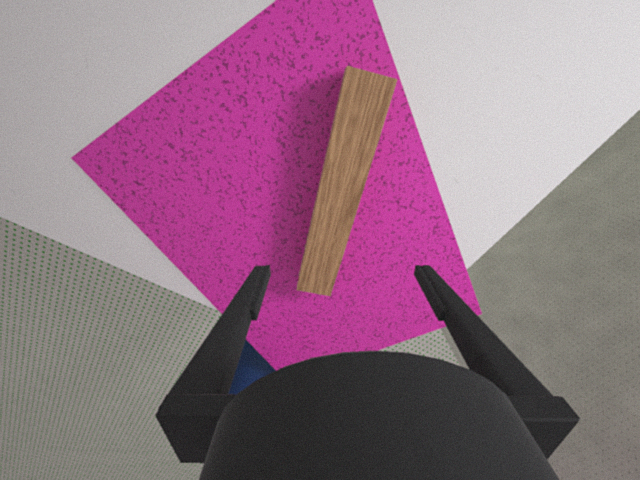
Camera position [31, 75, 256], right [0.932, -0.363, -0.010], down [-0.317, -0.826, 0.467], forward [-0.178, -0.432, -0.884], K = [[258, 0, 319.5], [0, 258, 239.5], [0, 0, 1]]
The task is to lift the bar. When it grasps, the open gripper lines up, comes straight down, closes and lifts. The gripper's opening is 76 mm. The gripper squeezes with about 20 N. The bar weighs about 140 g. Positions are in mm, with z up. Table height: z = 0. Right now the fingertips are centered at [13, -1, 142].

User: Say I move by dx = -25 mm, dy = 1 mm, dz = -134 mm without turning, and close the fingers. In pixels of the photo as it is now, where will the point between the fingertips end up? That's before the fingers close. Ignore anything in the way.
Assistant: [309, 200]

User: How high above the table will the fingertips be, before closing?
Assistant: 8 mm

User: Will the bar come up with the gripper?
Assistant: No.

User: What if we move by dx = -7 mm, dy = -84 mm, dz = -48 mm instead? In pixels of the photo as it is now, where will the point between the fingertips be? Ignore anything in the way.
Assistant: [363, 317]

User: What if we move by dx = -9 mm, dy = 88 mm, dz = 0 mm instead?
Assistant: [247, 100]

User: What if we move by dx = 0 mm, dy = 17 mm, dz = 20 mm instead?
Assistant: [332, 264]

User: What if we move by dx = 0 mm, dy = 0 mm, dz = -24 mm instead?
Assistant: [339, 247]

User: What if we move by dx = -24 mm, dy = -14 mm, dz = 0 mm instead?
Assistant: [309, 301]

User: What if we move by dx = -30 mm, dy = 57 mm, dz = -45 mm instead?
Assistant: [260, 168]

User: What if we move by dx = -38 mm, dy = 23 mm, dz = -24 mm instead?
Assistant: [267, 234]

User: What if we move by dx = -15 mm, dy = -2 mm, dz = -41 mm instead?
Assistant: [318, 244]
